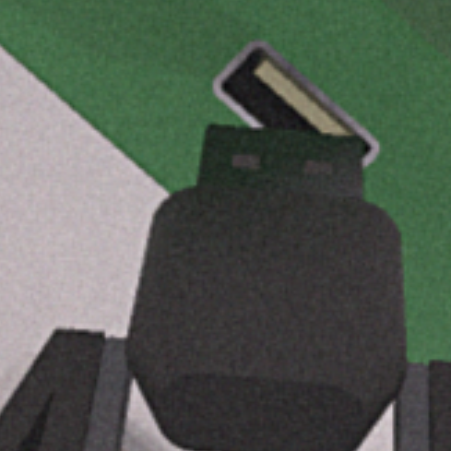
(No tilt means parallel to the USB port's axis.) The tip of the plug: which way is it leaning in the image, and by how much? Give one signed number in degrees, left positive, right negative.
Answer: 6.5°
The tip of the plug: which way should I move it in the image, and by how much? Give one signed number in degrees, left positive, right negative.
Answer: -6.5°
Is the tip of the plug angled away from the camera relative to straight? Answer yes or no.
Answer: no
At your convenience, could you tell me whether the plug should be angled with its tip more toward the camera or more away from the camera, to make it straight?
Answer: Away
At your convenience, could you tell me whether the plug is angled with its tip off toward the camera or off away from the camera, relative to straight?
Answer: Toward
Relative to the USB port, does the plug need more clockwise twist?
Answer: Yes.
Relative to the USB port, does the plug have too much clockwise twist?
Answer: No.
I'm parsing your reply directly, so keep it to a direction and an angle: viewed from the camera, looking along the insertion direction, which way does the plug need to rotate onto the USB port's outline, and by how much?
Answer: clockwise 36.8°
